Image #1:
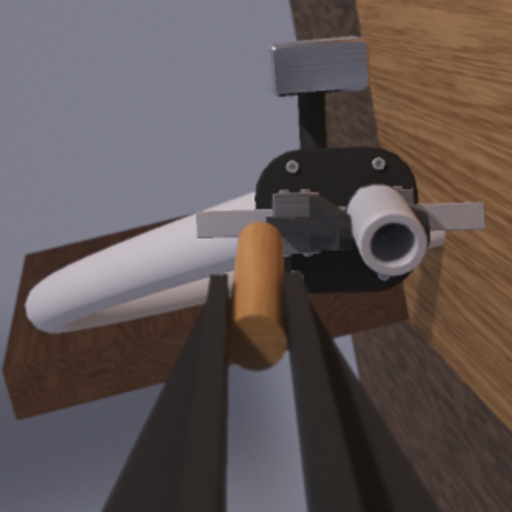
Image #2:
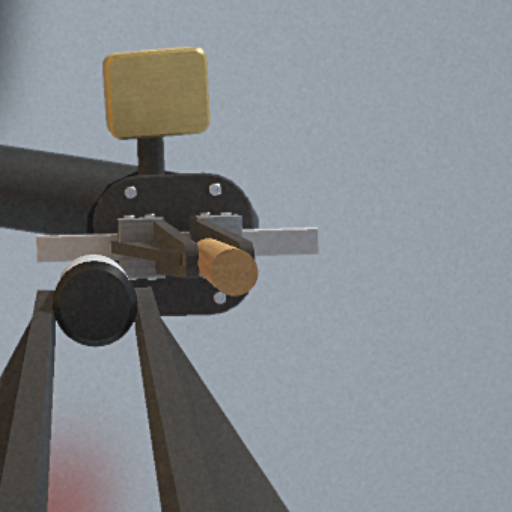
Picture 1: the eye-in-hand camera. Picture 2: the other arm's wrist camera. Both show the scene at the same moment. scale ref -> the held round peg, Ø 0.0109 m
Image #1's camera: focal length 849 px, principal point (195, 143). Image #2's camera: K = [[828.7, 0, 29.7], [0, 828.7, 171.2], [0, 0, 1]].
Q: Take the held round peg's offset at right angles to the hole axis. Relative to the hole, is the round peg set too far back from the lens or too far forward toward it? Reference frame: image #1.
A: Too far forward toward the lens, 11.4 mm.
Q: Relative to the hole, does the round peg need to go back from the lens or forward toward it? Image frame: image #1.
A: Back from the lens, 11.4 mm.
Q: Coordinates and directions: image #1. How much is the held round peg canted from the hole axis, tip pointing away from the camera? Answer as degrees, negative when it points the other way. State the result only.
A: 1
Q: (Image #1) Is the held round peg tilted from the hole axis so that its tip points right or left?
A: Right
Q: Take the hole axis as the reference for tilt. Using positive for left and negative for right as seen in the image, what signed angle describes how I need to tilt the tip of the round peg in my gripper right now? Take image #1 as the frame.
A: 2°
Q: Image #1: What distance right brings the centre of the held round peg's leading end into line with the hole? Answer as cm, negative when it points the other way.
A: 3.08
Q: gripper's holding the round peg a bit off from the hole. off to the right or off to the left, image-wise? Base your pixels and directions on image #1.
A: to the left
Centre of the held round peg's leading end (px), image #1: (260, 243)
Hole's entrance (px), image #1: (393, 244)
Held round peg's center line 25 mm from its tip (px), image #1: (258, 281)
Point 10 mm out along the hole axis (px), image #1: (401, 259)
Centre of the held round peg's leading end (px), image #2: (234, 272)
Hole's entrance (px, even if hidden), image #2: (93, 290)
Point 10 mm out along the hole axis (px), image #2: (93, 287)
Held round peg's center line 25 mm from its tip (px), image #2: (221, 264)
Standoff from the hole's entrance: 0.46 cm
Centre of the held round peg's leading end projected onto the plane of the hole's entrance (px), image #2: (237, 273)
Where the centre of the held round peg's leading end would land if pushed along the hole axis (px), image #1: (259, 237)
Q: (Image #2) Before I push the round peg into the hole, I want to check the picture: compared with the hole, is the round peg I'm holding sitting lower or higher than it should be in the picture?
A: higher
